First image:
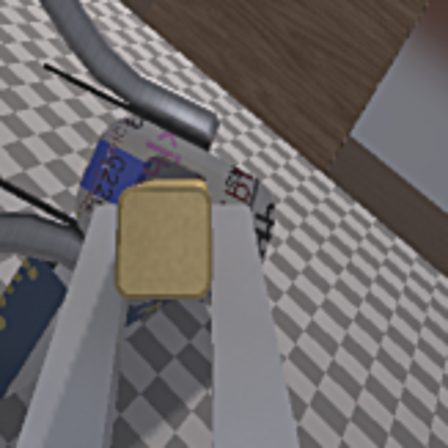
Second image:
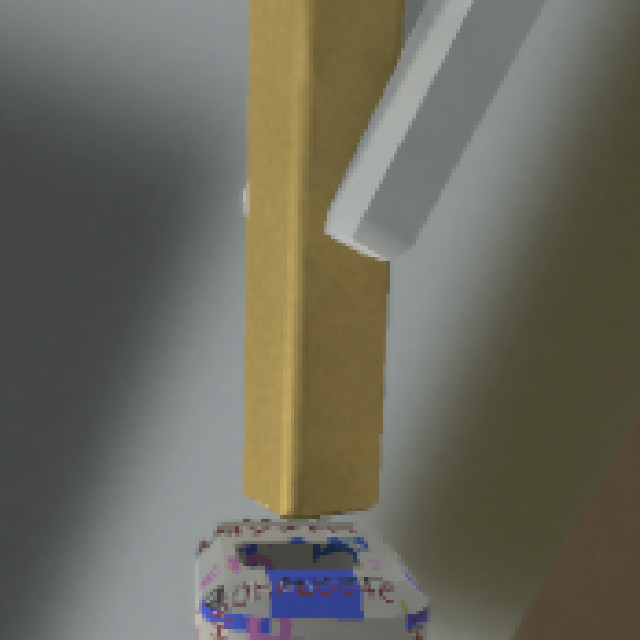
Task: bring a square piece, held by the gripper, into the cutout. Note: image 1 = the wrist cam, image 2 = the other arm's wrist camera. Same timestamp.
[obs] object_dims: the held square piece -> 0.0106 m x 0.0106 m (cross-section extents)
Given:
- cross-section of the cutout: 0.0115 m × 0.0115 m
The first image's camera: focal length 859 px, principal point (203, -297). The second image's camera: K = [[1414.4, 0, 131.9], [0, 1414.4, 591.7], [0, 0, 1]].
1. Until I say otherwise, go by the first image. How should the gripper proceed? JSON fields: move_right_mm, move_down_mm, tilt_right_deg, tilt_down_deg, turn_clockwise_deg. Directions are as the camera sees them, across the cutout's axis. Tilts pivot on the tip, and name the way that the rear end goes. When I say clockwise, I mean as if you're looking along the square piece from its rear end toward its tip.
{"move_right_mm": -1.5, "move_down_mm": -1.8, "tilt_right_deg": 6, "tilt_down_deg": 4, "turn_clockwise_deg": 24}
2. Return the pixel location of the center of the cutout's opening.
(166, 200)
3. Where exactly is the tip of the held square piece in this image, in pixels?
(177, 215)
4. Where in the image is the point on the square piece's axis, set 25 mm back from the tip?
(173, 224)
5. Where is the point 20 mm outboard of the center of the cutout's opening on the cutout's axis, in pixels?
(175, 213)
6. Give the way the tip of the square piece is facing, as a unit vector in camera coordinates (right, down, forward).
[0.00, 0.48, 0.88]
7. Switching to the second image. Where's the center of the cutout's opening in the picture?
(299, 554)
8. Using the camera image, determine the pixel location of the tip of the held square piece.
(309, 501)
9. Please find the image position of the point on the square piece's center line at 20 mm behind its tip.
(316, 294)
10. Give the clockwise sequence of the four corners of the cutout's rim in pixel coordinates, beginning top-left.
(236, 540), (351, 541), (367, 568), (242, 568)
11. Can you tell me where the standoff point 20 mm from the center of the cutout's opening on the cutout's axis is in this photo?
(305, 344)
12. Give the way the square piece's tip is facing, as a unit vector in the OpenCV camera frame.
[0.01, 0.93, 0.37]
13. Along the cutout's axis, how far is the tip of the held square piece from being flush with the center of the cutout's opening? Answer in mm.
5 mm
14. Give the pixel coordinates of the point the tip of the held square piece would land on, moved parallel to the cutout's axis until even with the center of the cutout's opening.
(307, 549)
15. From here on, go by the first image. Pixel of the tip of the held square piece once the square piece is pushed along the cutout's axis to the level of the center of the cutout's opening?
(175, 212)
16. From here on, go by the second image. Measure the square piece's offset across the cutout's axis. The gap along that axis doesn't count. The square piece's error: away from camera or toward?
Away from the camera.
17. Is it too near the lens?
No
